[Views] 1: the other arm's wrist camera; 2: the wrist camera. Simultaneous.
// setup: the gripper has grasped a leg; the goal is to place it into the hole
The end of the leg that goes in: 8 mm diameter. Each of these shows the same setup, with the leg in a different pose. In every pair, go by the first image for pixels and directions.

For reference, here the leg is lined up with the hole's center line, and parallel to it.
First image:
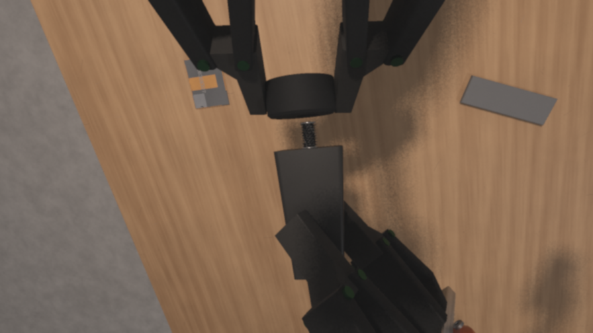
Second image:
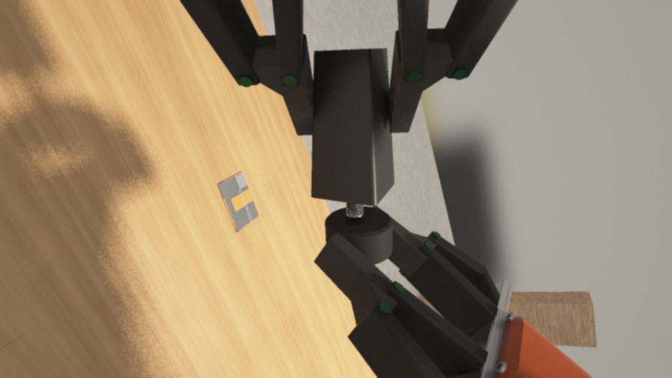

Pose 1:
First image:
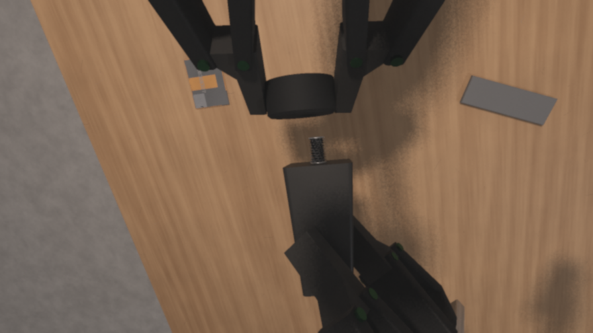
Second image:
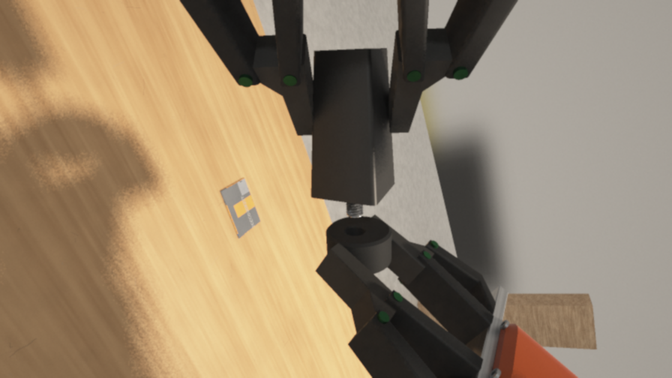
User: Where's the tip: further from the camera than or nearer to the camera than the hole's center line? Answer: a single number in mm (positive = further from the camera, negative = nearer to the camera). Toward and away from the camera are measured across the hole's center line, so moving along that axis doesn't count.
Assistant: -1.6

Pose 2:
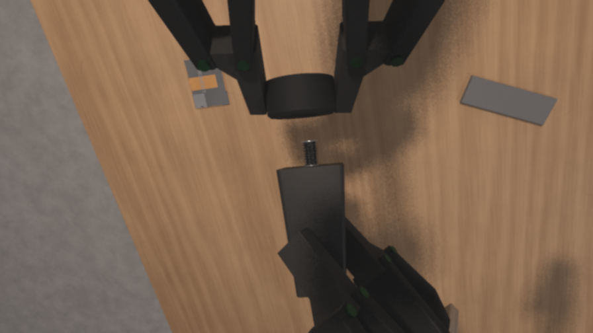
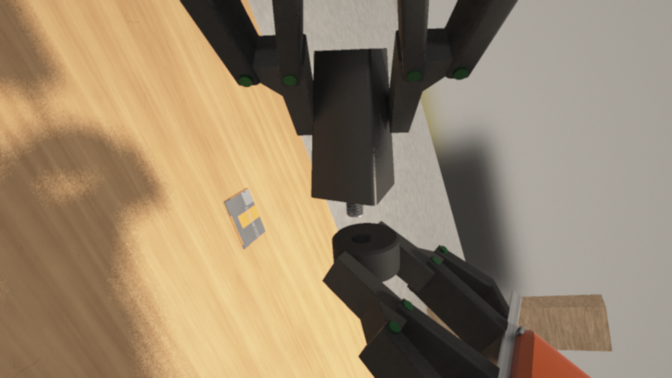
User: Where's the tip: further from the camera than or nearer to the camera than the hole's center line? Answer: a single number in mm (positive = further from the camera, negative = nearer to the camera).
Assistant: 2.8

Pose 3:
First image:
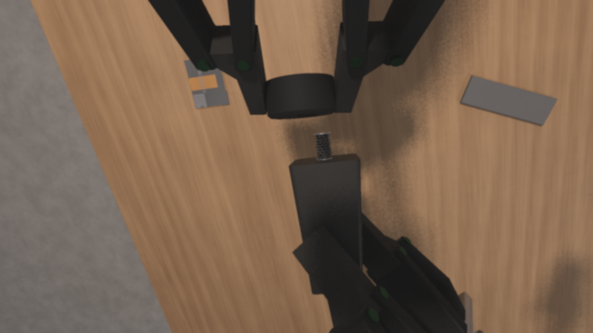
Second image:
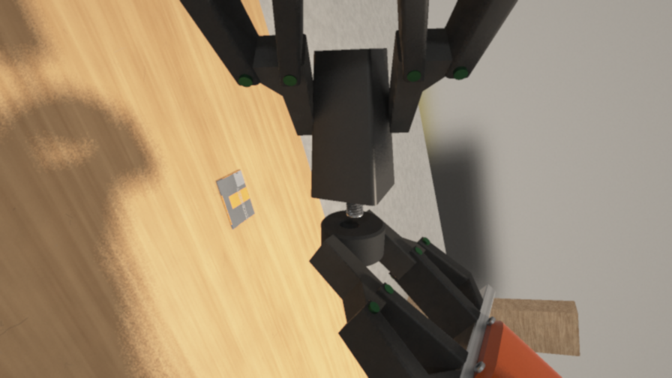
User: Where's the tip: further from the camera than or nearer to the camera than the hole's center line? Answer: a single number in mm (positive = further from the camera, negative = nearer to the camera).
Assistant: -5.3

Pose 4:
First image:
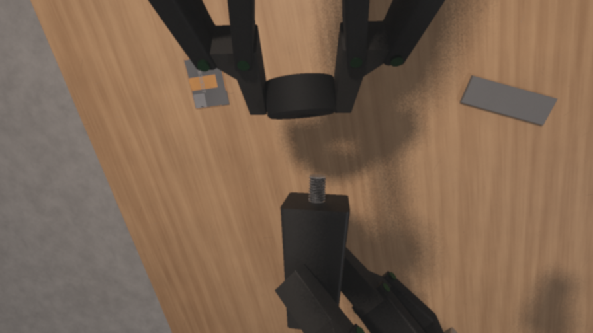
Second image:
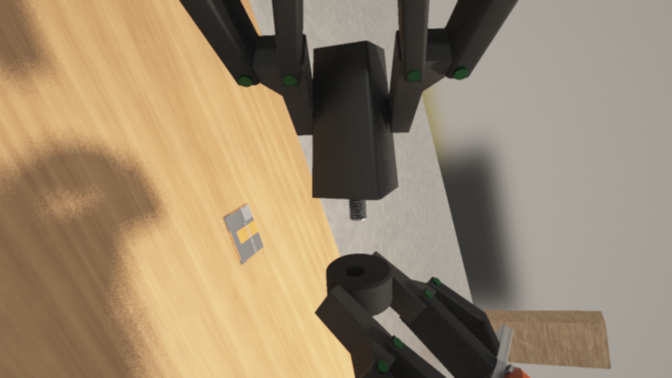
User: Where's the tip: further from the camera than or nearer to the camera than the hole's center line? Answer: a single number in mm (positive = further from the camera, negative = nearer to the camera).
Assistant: -3.5
